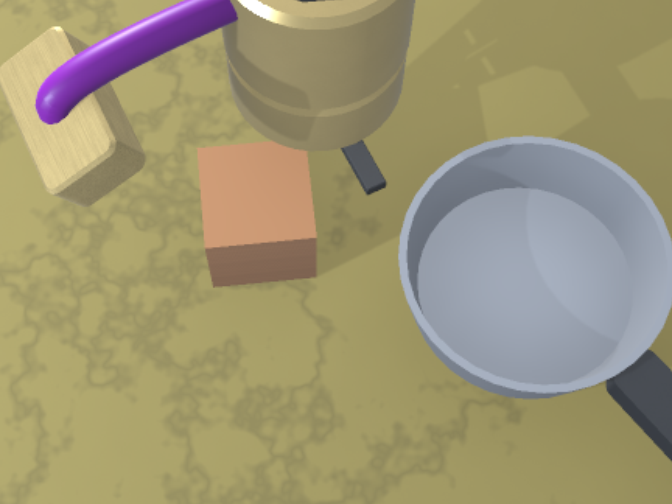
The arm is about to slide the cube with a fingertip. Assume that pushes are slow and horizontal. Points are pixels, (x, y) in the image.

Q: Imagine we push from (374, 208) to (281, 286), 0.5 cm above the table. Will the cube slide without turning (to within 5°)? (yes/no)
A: no
